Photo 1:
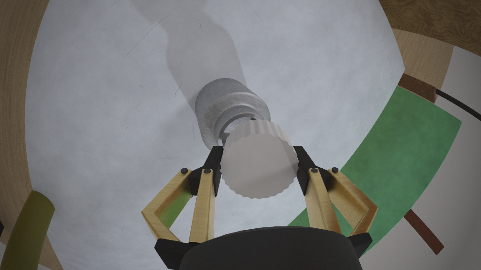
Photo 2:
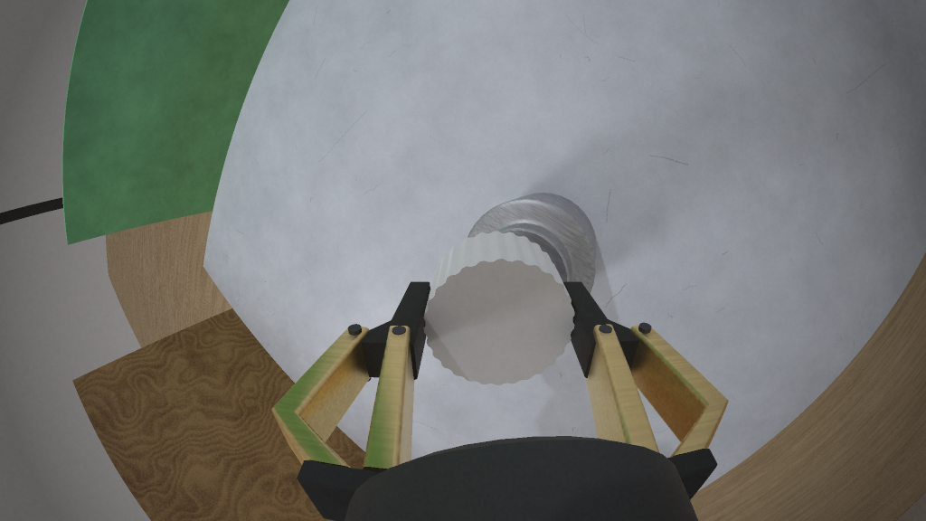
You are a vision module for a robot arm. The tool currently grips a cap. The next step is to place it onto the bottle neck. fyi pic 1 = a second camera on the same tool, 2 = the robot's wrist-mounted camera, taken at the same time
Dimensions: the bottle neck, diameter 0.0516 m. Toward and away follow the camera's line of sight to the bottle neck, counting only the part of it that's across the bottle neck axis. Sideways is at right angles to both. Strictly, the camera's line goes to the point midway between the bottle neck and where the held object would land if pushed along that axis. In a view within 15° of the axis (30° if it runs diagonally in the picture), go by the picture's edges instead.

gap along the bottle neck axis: 23.5 mm
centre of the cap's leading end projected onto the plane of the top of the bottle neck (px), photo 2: (509, 277)
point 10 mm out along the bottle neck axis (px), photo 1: (247, 142)
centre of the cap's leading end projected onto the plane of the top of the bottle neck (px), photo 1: (248, 136)
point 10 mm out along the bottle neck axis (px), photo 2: (513, 285)
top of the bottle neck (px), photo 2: (518, 279)
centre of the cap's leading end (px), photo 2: (496, 292)

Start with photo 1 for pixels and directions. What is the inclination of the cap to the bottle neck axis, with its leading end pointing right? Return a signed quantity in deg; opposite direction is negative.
+13

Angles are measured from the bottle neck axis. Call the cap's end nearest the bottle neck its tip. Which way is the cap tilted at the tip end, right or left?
Right

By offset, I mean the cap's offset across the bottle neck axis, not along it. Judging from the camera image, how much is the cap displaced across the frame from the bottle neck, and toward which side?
3.9 mm toward the right

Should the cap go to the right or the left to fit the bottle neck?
It should go to the left.
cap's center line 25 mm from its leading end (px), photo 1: (259, 166)
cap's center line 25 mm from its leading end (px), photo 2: (499, 322)

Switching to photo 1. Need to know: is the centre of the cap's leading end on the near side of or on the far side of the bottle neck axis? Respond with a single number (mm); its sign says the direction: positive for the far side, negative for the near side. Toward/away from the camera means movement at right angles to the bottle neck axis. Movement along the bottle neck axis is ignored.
+2.7

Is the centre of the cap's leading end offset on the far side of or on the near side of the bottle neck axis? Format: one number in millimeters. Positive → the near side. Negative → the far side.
-2.7

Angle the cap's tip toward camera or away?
toward

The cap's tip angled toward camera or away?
away
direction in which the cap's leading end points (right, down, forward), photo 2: [0.03, -0.39, 0.92]
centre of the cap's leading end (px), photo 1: (257, 150)
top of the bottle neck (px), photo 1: (243, 137)
